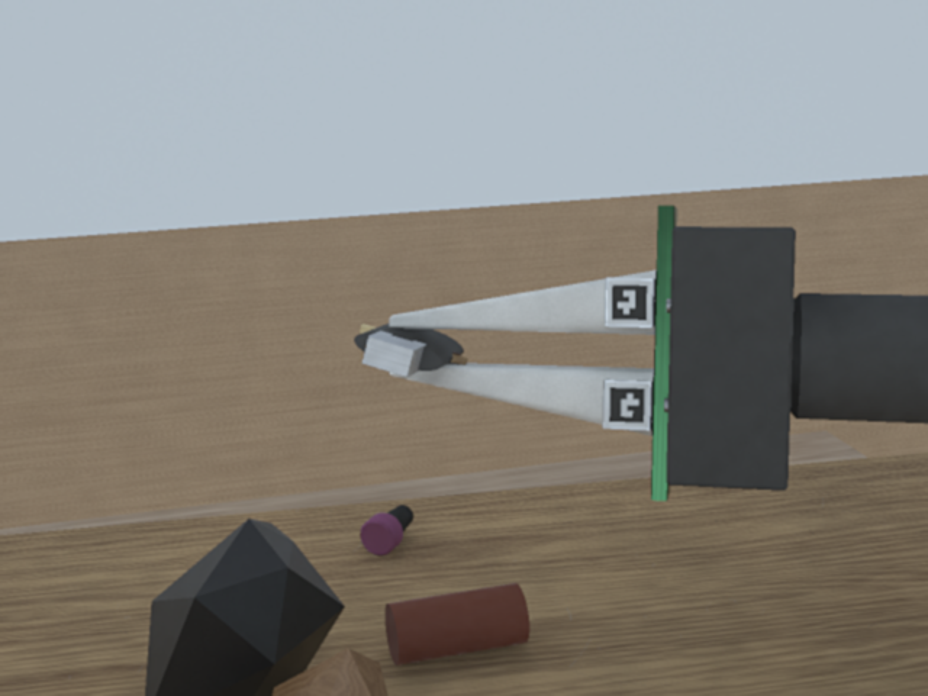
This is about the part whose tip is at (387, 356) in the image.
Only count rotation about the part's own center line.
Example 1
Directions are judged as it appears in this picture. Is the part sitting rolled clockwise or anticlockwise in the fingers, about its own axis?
Clockwise
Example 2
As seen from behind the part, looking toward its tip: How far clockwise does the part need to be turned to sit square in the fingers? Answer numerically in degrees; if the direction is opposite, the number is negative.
15
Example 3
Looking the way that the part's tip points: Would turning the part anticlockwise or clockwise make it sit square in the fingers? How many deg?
Clockwise, 15°
